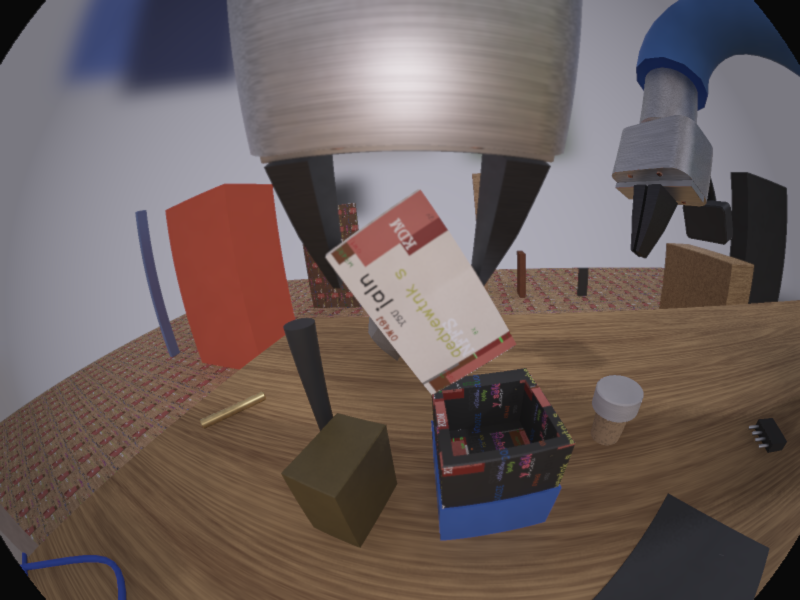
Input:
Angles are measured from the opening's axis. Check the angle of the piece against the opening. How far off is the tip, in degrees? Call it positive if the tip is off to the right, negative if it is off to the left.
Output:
+28°
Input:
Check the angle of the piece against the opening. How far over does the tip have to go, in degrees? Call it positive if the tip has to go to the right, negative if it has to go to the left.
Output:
-28°
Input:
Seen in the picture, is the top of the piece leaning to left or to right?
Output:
left
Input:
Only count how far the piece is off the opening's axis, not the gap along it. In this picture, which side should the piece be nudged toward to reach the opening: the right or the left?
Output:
It should be nudged toward the right.
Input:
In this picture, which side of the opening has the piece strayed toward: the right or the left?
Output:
It has strayed toward the left.
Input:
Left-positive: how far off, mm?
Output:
15.2 mm
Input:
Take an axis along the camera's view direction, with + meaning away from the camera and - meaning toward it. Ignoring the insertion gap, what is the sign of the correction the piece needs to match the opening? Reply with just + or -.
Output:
-
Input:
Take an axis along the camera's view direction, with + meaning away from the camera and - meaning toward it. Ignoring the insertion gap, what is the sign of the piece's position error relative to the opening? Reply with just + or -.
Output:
+
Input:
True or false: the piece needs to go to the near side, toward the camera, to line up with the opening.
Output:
True
